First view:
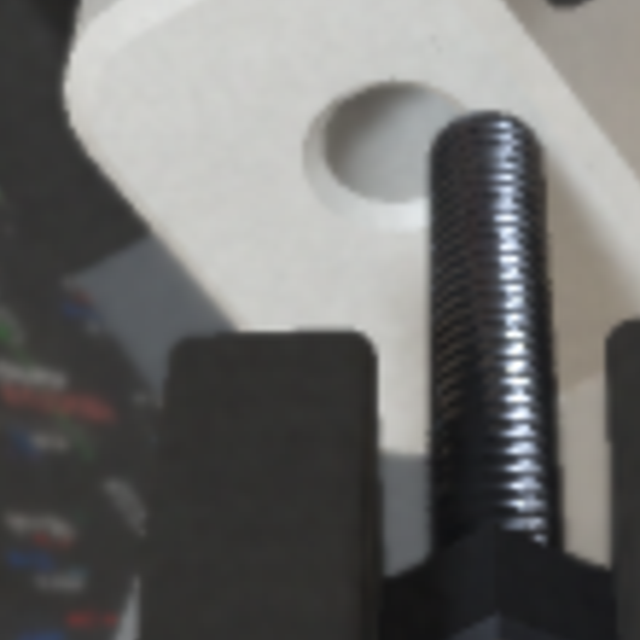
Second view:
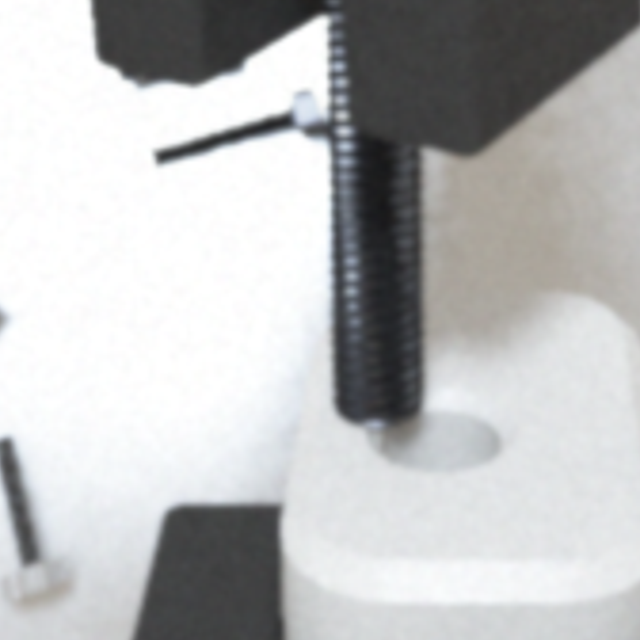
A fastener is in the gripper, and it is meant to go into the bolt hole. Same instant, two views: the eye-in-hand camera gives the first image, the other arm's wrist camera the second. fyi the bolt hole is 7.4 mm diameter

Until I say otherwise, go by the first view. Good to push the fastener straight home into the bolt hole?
Not yet. Move the fastener 4.6 mm left. Then push it straight in.
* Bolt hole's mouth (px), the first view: (394, 156)
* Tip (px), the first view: (486, 155)
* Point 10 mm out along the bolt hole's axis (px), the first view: (392, 294)
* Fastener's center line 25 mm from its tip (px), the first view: (496, 540)
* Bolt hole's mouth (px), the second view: (440, 428)
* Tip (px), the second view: (378, 405)
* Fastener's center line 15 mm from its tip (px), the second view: (375, 184)
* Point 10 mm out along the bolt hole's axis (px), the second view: (439, 280)
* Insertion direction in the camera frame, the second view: [0.00, 0.97, 0.26]
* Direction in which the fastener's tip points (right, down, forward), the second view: [0.00, 0.97, 0.26]
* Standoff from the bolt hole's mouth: 0.1 mm
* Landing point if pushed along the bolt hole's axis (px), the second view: (378, 407)
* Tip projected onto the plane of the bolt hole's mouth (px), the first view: (486, 153)
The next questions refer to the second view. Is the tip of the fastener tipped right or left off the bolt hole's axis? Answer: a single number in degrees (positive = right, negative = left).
0
